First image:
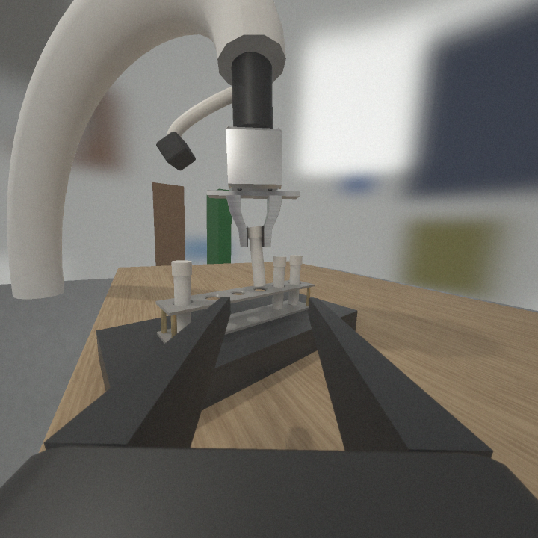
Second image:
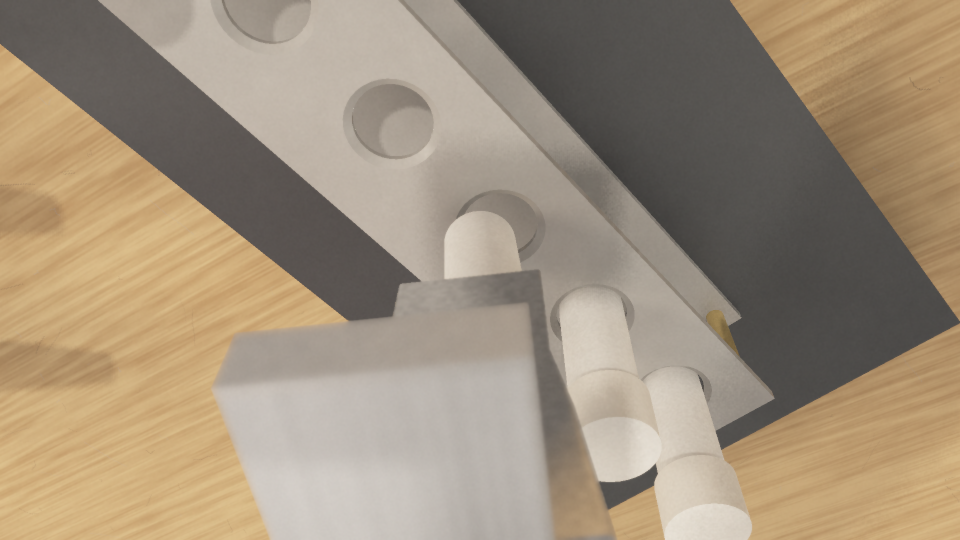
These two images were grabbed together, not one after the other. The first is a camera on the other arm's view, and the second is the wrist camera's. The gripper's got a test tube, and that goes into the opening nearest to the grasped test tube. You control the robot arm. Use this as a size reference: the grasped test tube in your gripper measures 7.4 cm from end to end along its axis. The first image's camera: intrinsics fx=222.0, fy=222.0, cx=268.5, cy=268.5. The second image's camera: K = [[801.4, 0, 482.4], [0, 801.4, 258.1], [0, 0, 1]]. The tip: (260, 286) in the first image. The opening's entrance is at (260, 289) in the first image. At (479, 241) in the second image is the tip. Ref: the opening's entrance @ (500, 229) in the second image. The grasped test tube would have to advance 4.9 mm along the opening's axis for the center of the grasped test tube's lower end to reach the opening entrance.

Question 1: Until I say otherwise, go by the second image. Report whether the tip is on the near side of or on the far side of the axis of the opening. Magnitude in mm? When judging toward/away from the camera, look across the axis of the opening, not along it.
0.1 mm to the far side
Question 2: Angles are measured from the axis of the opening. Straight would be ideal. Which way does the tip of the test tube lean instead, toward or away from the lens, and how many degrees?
Away from the lens, 8°
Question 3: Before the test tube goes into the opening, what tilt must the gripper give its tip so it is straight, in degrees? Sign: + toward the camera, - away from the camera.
+8°
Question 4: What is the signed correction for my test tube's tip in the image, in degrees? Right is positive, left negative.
3°
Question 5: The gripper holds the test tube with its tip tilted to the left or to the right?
The tip is tilted to the left.
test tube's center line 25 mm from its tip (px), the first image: (258, 266)
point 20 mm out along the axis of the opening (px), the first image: (260, 273)
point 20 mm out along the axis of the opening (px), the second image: (500, 283)
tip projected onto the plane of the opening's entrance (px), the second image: (480, 229)
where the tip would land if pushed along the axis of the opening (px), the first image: (259, 289)
